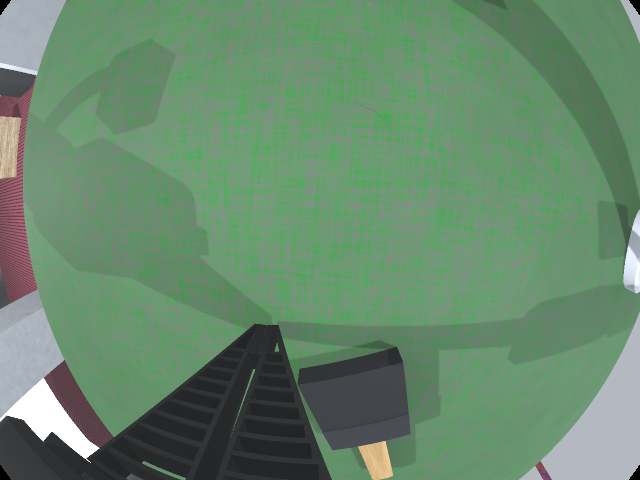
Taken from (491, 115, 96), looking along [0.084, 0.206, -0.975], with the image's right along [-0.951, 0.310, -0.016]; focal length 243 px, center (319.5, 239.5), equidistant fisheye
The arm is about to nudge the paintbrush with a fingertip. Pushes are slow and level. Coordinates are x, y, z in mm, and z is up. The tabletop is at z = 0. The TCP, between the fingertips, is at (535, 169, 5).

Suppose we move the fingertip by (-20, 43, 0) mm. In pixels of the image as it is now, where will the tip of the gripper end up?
(337, 386)

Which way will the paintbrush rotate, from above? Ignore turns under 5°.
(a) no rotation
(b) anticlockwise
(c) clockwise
a
